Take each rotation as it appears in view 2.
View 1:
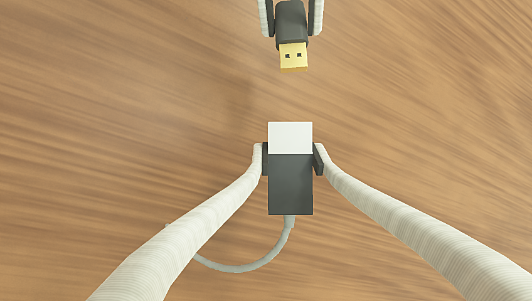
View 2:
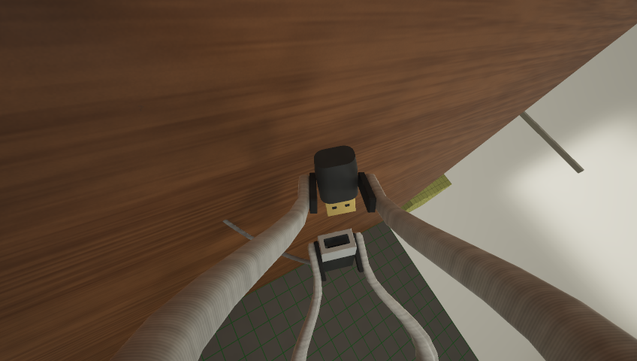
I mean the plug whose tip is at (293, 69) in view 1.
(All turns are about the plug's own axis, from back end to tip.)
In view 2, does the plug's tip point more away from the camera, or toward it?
away
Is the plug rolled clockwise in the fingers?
no
